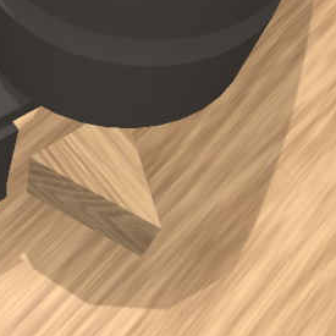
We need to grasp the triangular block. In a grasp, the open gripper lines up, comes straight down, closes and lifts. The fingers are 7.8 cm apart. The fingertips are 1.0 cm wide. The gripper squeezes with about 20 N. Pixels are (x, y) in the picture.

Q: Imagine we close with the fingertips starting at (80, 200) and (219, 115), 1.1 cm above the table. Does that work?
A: No.
